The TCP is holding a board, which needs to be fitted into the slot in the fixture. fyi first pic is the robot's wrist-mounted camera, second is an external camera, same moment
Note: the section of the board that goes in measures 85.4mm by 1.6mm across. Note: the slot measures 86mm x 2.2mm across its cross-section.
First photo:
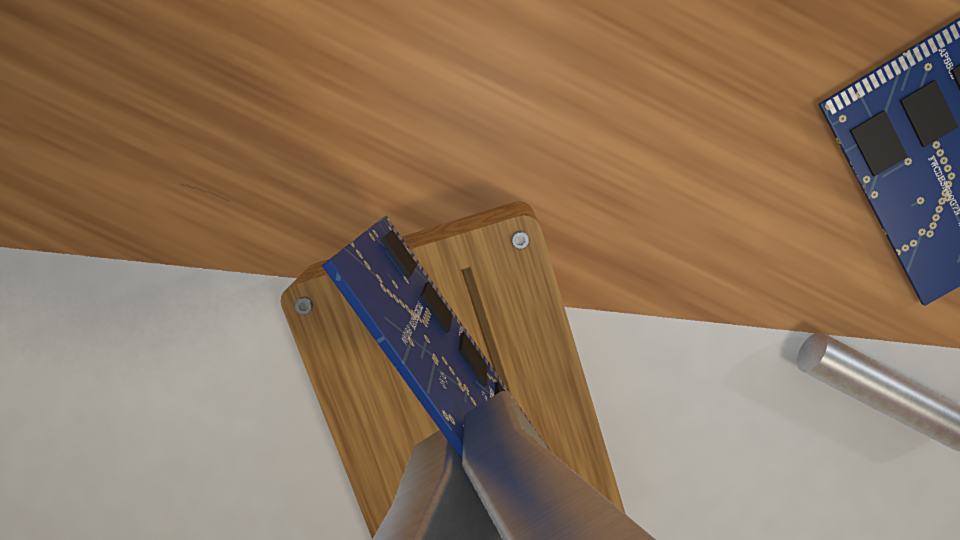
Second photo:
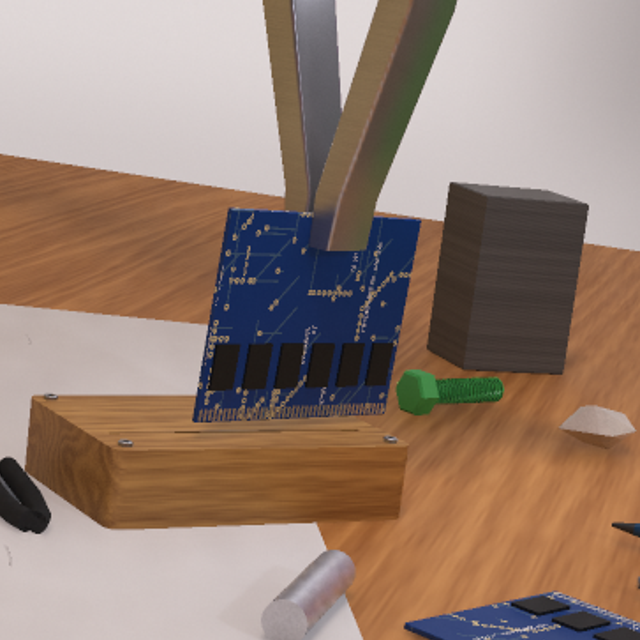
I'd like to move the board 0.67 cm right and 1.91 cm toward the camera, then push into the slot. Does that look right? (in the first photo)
No. That move goes the wrong way. Tilt the board's tail end 3° away from the camera, pivoting on its leading end. Roll it 17° clockwise, as seen from its tail end. Move the board 0.67 cm right and 1.91 cm away from the camera. Then push it straight in.
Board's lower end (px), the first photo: (485, 362)
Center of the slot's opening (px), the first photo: (516, 426)
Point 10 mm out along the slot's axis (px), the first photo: (518, 445)
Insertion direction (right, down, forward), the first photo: [0.00, -0.23, 0.97]
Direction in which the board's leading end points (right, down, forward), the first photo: [0.01, -0.18, 0.98]
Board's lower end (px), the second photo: (292, 417)
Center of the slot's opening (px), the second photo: (237, 431)
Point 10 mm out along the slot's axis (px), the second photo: (241, 399)
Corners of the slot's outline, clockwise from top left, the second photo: (111, 431), (351, 428), (355, 430), (114, 433)
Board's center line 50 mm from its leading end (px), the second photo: (321, 258)
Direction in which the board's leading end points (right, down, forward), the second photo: [-0.18, 0.96, 0.22]
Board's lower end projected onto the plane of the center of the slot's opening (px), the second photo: (291, 428)
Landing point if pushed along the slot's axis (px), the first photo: (485, 357)

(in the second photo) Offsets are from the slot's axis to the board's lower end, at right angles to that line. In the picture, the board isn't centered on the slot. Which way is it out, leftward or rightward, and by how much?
Rightward, 16.4 mm

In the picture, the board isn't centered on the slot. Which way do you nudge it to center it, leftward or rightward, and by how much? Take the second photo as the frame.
Leftward, 16.4 mm
